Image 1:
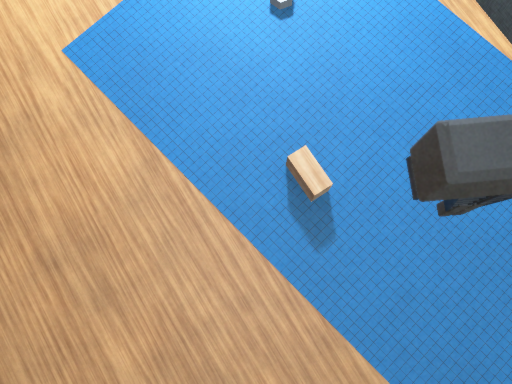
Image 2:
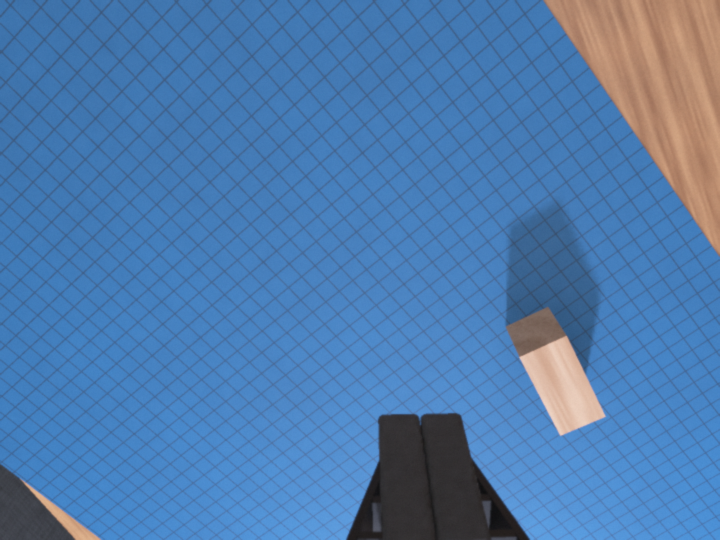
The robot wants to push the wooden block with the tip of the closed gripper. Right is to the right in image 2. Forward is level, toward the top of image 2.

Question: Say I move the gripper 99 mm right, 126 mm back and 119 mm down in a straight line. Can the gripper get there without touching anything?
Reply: Yes
